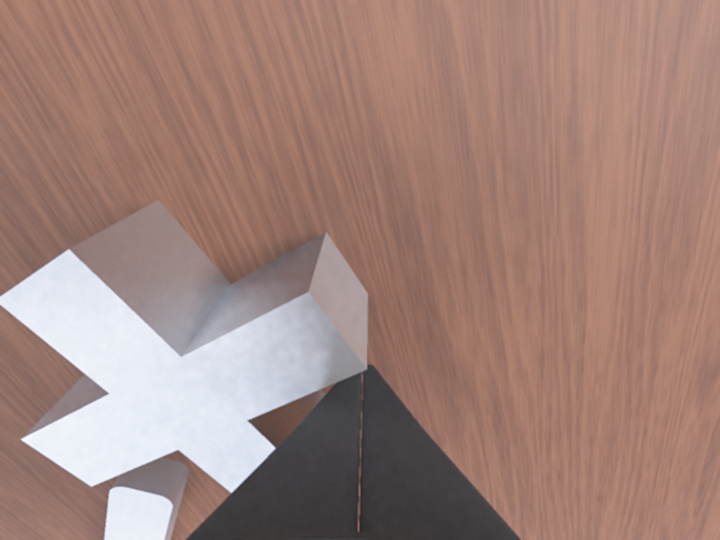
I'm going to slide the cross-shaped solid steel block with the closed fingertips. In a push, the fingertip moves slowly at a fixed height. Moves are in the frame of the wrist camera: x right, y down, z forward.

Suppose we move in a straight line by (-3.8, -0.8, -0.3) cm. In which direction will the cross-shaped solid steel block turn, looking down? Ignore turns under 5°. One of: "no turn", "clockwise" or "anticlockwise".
no turn

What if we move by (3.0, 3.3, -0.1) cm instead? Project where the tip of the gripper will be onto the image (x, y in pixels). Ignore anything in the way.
(468, 500)

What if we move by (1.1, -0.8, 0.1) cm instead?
(400, 354)
